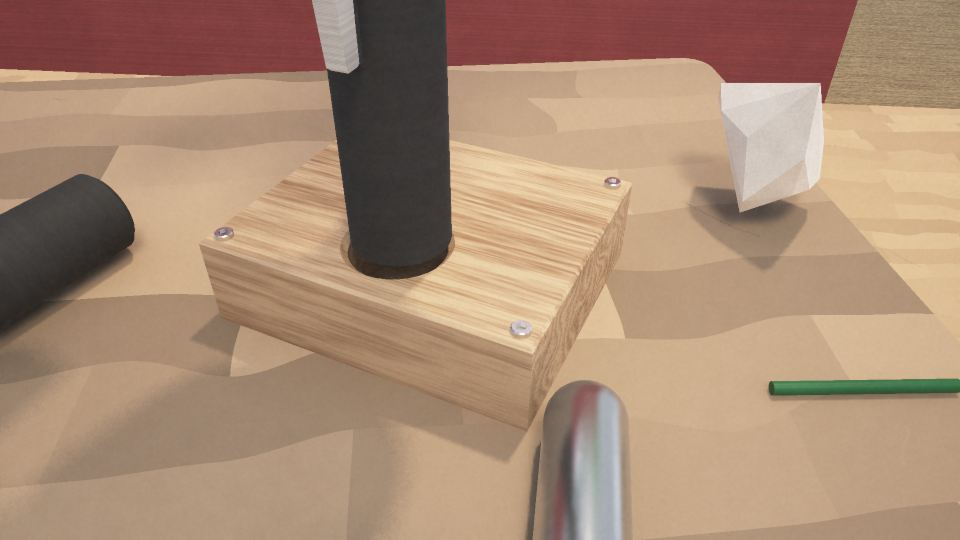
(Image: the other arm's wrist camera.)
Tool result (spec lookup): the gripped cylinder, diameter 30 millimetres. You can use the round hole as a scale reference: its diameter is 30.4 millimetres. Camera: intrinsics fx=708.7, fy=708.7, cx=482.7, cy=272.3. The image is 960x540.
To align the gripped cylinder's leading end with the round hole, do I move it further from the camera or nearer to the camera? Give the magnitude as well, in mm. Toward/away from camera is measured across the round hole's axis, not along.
1 mm further

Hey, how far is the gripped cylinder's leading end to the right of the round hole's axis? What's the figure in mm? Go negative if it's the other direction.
1

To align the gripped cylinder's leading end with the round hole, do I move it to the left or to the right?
Left
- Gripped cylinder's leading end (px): (401, 240)
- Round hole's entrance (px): (397, 243)
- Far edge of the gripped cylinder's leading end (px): (399, 216)
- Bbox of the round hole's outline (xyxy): [347, 215, 448, 274]
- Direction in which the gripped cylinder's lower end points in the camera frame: [-0.01, 0.78, 0.62]
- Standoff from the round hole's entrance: 1 mm
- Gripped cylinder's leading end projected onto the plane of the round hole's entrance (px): (402, 244)
